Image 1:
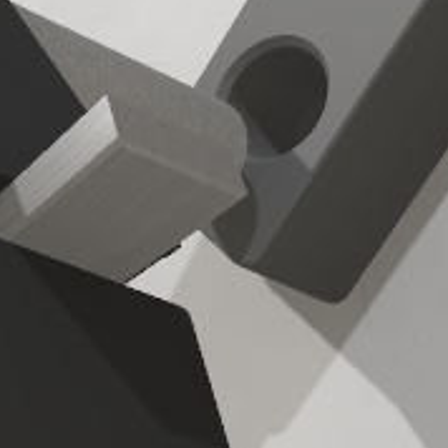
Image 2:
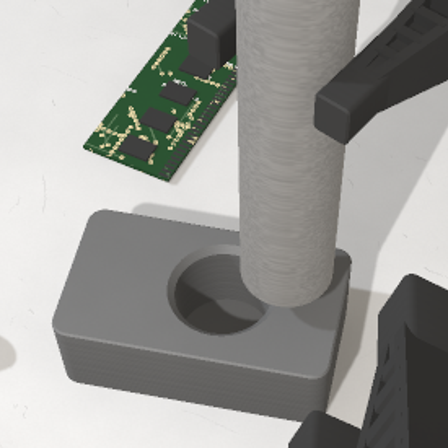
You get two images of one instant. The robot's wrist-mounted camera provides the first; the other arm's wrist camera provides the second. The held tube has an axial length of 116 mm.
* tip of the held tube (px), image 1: (200, 153)
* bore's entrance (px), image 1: (266, 98)
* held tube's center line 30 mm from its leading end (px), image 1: (94, 106)
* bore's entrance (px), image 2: (223, 289)
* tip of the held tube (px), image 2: (286, 268)
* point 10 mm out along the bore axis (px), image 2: (221, 268)
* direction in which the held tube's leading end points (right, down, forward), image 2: [-0.05, 0.50, 0.86]
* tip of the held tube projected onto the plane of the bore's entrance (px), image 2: (286, 290)
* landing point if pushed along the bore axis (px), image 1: (234, 169)

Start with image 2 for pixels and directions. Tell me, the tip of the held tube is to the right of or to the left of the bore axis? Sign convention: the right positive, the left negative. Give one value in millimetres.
18.1

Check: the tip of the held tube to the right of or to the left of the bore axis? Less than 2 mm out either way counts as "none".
right
